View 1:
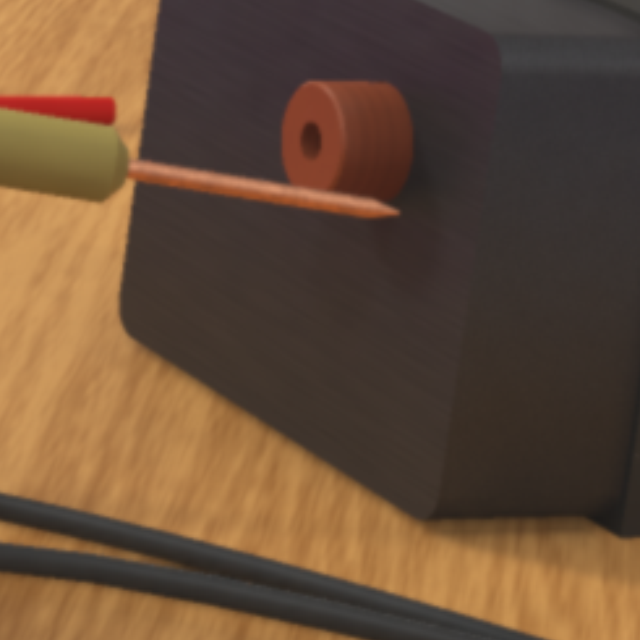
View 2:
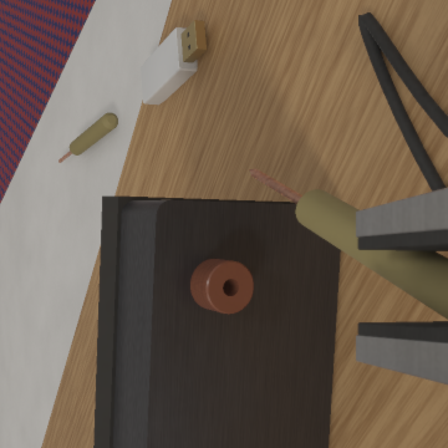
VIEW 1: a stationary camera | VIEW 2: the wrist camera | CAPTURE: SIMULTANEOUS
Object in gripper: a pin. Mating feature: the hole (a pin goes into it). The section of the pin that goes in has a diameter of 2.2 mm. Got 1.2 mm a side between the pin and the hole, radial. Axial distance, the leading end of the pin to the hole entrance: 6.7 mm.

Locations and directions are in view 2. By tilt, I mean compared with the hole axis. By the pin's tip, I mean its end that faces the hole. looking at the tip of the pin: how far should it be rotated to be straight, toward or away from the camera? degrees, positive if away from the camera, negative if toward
-3.9°
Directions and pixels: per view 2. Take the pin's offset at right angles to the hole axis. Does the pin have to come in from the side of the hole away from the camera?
No
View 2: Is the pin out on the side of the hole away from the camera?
No
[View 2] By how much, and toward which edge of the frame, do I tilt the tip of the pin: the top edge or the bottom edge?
16.6° toward the bottom edge
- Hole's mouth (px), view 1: (310, 141)
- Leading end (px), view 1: (398, 212)
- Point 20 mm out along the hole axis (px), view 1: (162, 139)
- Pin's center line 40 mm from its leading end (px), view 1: (53, 156)
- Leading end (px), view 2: (249, 169)
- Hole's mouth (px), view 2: (230, 287)
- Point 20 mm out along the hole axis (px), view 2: (271, 295)
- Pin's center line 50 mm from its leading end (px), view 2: (352, 231)
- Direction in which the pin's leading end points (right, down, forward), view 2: [-0.19, -0.37, 0.91]
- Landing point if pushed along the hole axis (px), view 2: (236, 170)
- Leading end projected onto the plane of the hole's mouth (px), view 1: (450, 213)
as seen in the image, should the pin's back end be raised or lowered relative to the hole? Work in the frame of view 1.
it should be lowered.
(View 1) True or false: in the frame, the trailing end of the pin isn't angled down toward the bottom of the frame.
True
